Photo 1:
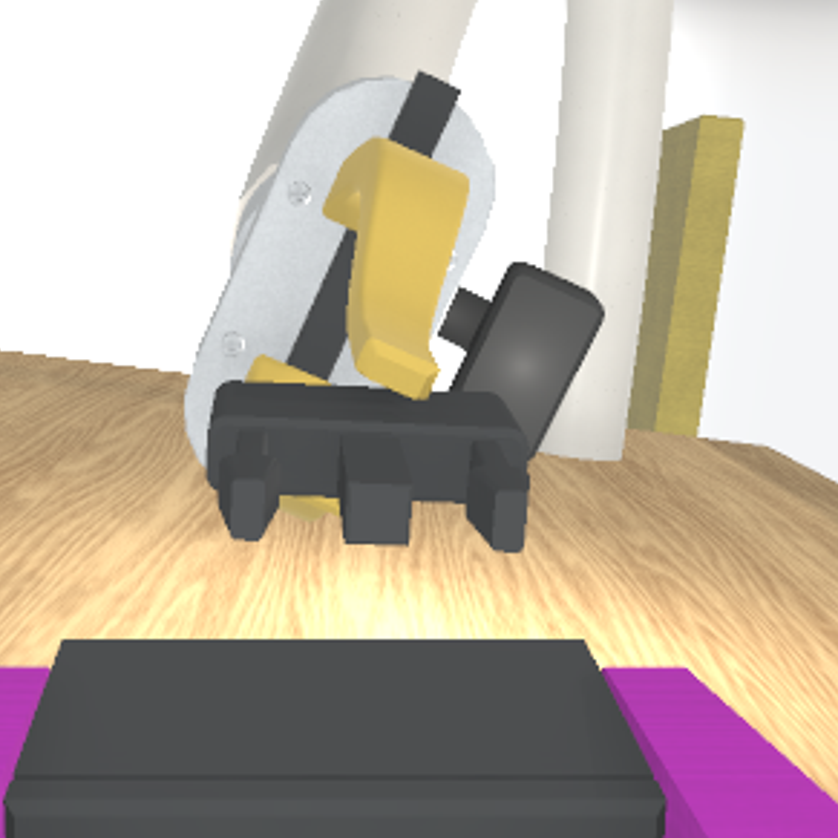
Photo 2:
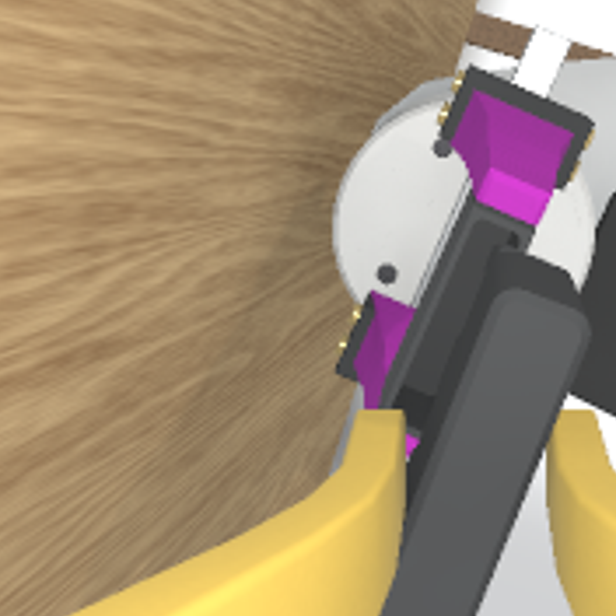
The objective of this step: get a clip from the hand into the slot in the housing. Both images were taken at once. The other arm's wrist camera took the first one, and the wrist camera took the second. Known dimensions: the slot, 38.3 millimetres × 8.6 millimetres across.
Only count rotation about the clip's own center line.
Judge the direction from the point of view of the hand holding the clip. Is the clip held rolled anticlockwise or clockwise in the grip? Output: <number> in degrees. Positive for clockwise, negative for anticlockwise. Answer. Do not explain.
21
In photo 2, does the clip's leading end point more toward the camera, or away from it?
Away
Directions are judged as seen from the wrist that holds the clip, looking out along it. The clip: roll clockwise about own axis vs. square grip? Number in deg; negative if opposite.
21
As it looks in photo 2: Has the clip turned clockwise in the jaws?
Yes
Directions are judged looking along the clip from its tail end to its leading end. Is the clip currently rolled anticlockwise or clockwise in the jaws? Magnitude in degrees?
21 degrees clockwise
